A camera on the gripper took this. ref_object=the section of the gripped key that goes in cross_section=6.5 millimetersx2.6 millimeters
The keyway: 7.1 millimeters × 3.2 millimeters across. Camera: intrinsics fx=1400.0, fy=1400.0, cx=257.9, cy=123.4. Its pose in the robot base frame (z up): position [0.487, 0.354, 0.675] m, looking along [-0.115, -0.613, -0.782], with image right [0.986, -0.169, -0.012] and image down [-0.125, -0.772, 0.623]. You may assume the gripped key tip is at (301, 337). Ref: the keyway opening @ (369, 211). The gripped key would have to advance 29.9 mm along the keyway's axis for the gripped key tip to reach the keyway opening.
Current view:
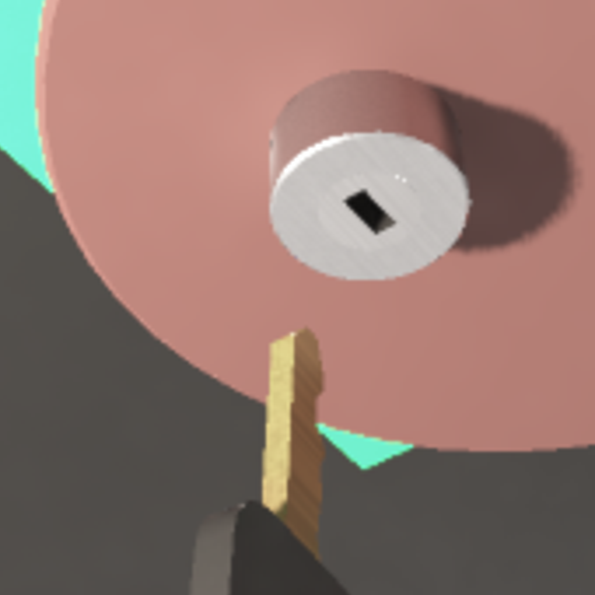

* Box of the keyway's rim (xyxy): [342, 188, 396, 234]
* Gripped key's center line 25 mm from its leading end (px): (292, 546)
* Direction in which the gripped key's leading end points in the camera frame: [0.05, -0.60, 0.80]
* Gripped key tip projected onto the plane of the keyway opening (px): (298, 147)

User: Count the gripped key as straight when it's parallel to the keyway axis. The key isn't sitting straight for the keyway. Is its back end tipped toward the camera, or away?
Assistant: Toward

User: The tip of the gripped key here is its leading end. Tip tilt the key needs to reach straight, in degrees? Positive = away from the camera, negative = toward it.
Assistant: -2.0°

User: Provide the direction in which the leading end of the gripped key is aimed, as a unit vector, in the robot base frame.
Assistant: [0.04, -0.04, -1.00]

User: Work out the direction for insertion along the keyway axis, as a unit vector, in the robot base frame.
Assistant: [0.00, 0.00, -1.00]

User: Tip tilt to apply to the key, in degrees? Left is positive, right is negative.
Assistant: +2.3°

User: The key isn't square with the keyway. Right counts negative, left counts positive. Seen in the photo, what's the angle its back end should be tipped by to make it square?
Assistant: -2.3°

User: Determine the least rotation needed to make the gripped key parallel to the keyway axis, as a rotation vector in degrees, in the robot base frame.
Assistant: [2, 2, 0]

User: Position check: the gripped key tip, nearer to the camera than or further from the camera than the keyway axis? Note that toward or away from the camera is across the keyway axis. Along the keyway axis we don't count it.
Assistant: Nearer

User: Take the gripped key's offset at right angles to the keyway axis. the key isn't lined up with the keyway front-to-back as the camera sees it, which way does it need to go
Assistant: back, away from the camera
